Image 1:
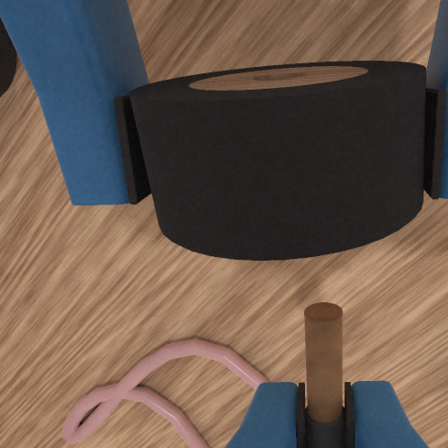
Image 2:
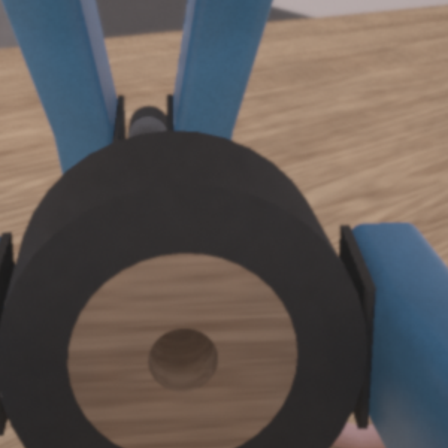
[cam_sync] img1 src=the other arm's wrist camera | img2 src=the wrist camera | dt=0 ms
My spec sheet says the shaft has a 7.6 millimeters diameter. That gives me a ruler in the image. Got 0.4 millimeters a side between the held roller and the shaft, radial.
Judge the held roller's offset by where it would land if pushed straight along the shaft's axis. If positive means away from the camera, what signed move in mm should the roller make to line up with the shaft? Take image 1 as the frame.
+2.3 mm
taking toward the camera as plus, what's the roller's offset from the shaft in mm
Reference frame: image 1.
+2.3 mm
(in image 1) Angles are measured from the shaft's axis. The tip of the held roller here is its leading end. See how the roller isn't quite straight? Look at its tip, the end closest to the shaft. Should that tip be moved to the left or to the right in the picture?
Left
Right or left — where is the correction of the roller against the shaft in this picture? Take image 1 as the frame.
Right
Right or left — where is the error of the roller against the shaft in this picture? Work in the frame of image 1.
Left
